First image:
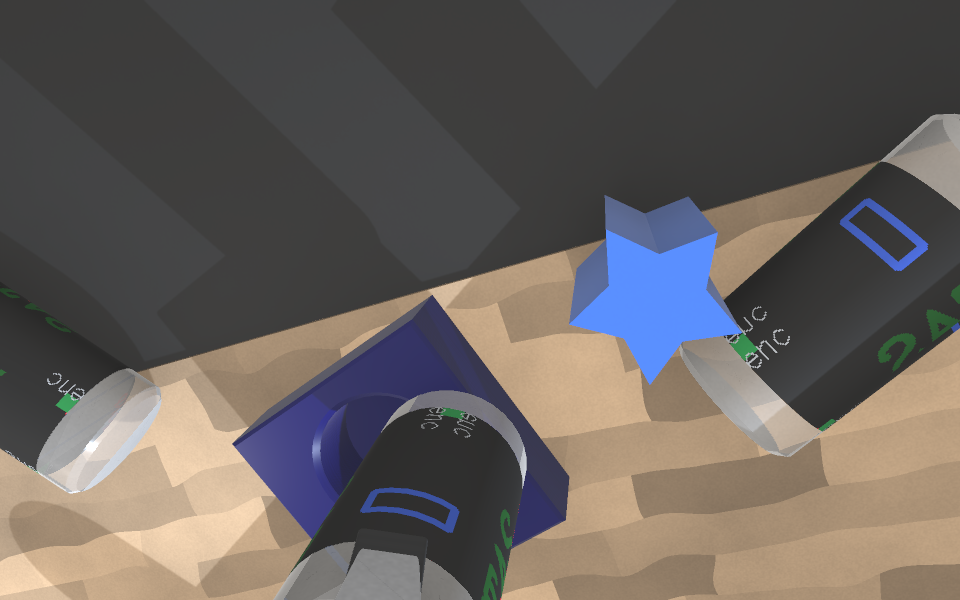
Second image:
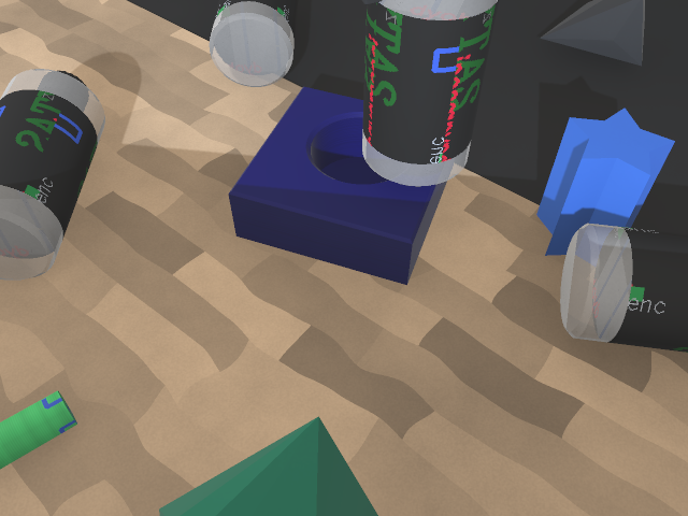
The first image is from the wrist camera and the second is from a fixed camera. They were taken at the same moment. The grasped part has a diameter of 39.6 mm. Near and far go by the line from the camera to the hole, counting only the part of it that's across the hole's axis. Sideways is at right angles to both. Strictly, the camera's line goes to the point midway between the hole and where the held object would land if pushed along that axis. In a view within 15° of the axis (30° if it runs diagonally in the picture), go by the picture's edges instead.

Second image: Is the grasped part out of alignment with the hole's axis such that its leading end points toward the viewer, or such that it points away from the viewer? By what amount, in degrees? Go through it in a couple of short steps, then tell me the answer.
If it were straight, the grasped part would be seen about 50° from end-on
It's seen about 50° from end-on
Its rear end leans 50 - 50 = 0°
Final answer: 0 degrees

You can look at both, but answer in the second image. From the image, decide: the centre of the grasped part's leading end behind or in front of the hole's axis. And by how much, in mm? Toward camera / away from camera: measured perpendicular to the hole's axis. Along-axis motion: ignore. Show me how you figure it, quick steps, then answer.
The second image: leading end at (414, 153), hole at (361, 146)
The first image: leading end at (454, 454), hole at (385, 463)
Let g be the gap along the axis, d the offset away from the second image's camera, and s the offset to the right in the second image
s ≈ 20.6 mm
In the second image it looks -2.2 mm out along the axis: 0.77 g + 0.64 d - 0.03 s = -2.2
In the first image it looks 14.8 mm across the axis (right is positive): -0.99 d + 0.17 s = 14.8
Solving: g = 7.4 mm, d = -11.4 mm
Final answer: 11.4 mm in front

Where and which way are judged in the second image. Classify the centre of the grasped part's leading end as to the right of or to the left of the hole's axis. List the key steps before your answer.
Leading end at (414, 153), hole at (361, 146)
Gap along the axis ≈ 7.6 mm
Pushed straight in, it lands at (412, 169)
Its miss has a component of 52.6 px to the right
Scale that way ≈ 2.55 px/mm
Offset = 52.6 / 2.55 = 20.6 mm
Final answer: right
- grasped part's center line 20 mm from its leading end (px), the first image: (437, 496)
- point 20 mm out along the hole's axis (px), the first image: (362, 502)
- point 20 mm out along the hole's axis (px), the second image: (363, 104)
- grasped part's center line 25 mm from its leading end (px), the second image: (420, 98)
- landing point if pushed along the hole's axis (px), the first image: (459, 441)
